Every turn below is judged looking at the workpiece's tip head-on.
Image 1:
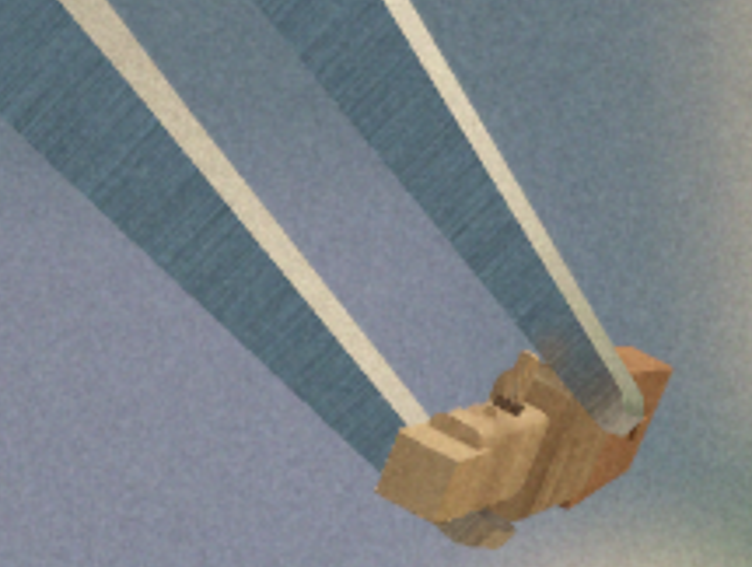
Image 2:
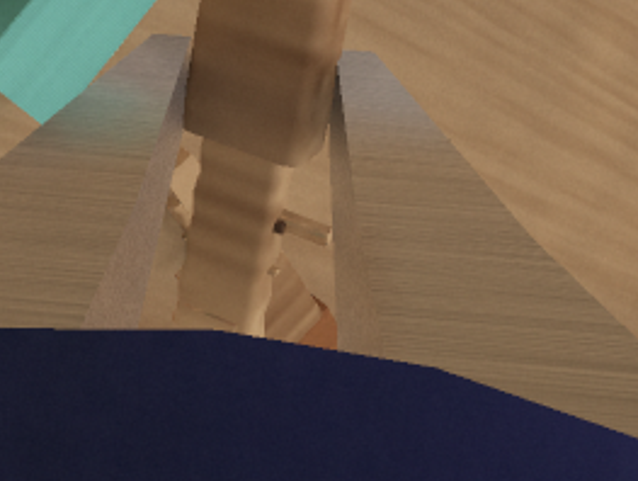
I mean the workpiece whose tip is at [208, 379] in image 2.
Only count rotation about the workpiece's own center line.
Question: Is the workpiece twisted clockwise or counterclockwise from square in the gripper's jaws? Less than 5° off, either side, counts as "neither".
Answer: counterclockwise
